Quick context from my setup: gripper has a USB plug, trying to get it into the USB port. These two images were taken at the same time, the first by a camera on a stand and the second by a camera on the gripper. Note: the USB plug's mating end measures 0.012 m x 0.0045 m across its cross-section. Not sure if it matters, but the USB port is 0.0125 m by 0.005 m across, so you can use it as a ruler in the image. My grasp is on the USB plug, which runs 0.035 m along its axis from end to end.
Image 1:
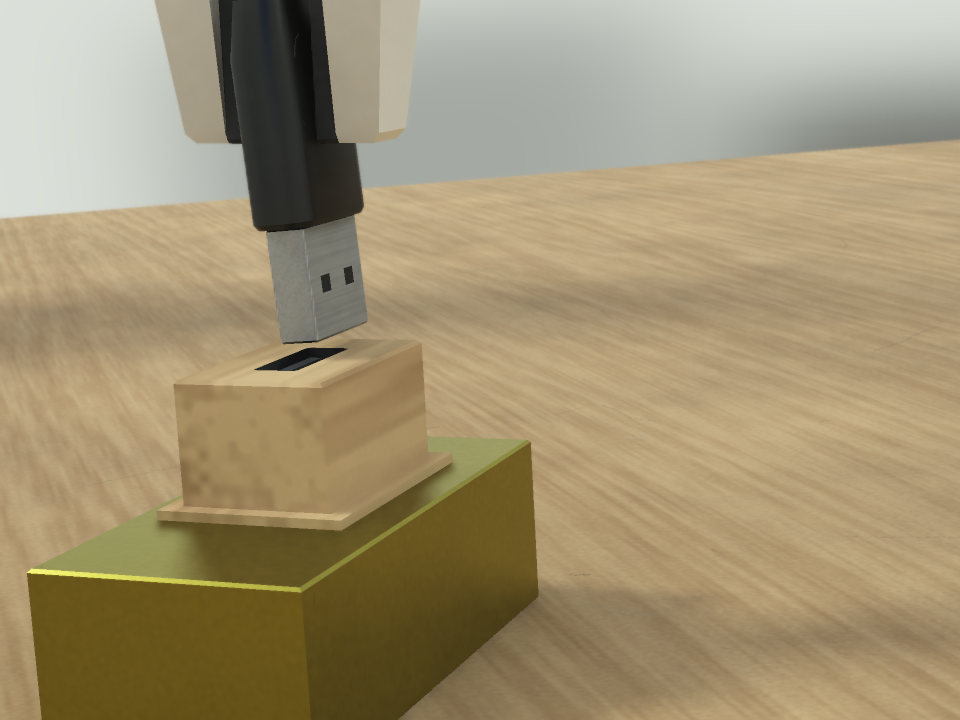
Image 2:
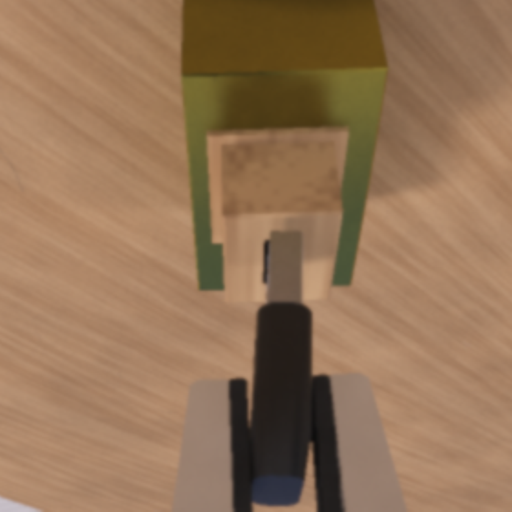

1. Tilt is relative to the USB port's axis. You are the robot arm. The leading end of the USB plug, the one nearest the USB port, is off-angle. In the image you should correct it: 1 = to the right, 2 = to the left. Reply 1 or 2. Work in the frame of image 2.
2
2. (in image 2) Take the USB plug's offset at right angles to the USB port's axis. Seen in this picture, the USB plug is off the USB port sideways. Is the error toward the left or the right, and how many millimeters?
Toward the right, 0.7 mm
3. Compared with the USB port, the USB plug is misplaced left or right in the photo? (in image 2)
Right
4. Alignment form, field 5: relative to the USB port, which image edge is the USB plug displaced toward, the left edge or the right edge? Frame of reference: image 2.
Right edge
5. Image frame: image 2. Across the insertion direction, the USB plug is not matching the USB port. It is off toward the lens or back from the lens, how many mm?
Toward the lens, 5.1 mm.
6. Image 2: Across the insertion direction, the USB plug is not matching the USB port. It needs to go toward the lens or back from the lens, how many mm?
Back from the lens, 5.1 mm.
